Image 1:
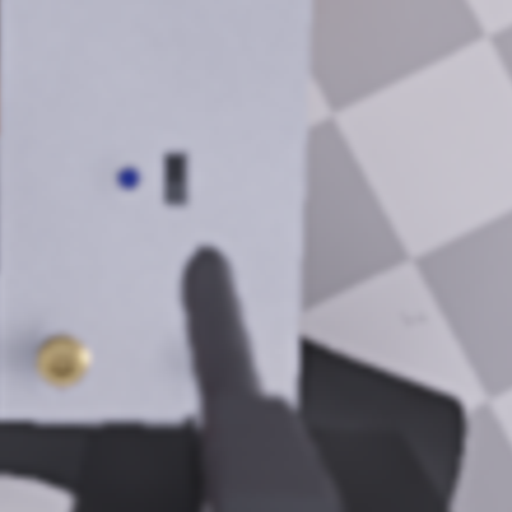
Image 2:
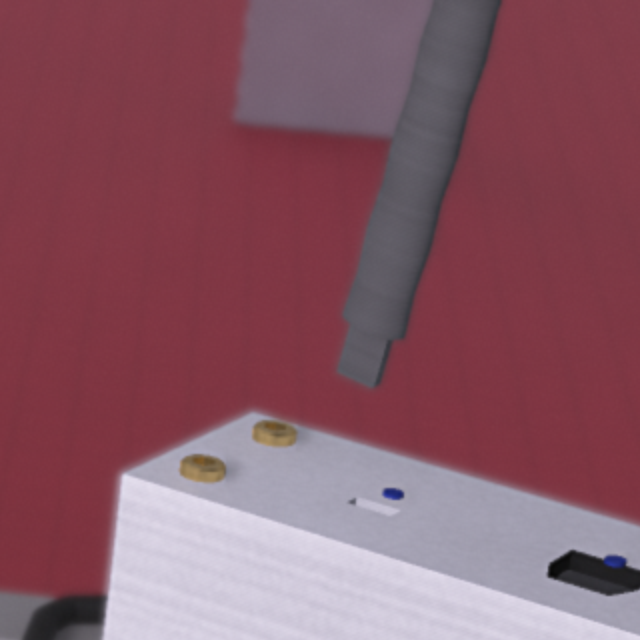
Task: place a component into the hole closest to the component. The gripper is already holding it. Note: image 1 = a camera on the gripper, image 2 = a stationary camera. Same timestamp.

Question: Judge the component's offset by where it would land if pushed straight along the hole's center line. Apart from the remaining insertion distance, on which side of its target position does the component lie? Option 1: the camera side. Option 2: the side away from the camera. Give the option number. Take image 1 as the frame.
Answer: 2
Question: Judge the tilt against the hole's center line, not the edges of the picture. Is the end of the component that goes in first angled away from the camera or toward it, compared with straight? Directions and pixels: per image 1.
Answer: away
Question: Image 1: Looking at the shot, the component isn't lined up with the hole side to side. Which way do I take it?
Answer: Left
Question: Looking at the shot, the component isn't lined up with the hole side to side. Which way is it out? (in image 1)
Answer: Right
